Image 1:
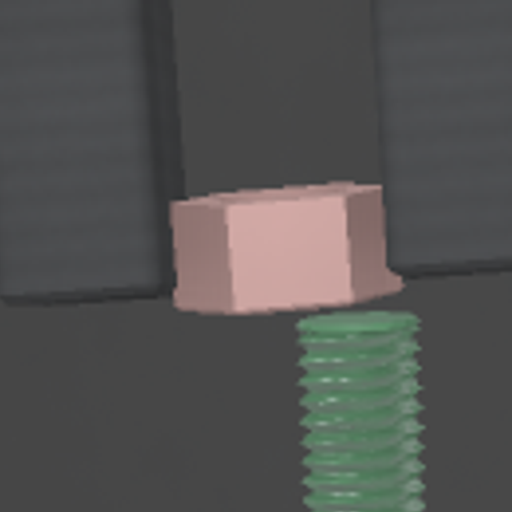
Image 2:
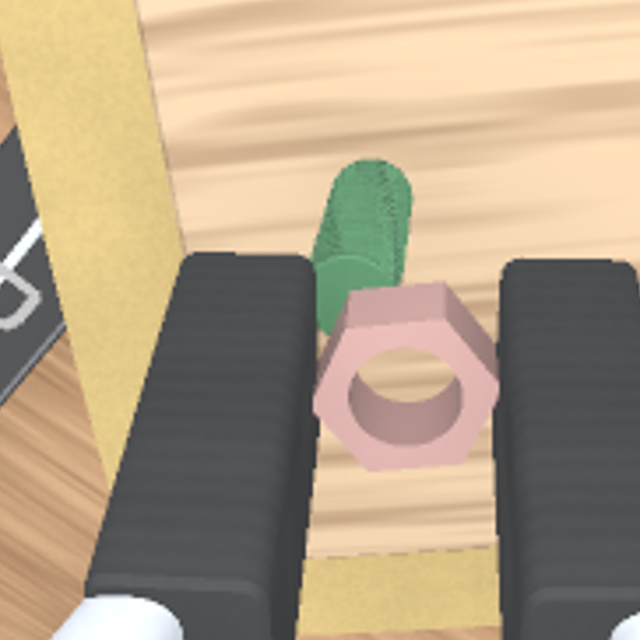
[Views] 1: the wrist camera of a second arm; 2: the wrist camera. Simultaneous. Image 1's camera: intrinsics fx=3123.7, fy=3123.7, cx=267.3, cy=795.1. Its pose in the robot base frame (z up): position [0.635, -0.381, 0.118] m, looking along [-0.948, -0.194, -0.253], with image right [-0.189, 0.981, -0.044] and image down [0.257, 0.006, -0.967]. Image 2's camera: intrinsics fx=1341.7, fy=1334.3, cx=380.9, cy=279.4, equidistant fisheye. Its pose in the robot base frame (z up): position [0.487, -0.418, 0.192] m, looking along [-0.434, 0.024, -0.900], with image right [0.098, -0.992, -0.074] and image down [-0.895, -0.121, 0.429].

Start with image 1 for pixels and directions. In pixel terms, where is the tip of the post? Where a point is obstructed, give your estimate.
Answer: (358, 318)
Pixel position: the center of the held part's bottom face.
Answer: (289, 301)
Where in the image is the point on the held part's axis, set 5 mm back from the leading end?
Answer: (283, 223)
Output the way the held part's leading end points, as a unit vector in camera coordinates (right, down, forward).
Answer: [0.08, 0.96, 0.25]
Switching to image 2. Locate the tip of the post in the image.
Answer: (349, 300)
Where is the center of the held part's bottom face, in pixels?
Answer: (407, 355)
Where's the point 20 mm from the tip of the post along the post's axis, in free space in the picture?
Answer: (320, 432)
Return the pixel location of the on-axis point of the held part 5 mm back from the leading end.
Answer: (406, 386)
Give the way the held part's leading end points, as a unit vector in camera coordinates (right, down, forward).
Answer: [0.04, -0.43, 0.90]
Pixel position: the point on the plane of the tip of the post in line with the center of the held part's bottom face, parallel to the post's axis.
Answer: (407, 350)
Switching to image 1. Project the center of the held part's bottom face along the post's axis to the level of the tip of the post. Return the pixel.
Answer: (290, 313)
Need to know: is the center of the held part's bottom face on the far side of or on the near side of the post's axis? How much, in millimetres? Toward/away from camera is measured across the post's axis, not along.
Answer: 5 mm to the far side
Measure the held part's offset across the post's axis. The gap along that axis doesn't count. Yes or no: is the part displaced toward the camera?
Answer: No
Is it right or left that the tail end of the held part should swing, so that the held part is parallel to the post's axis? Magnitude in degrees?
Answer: 2° right
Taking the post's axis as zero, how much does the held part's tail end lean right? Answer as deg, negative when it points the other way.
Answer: -2
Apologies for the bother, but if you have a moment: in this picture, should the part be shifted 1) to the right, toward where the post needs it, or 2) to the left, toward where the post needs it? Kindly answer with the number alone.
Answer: 1
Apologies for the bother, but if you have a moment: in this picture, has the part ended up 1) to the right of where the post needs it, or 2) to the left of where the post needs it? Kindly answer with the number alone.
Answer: 2
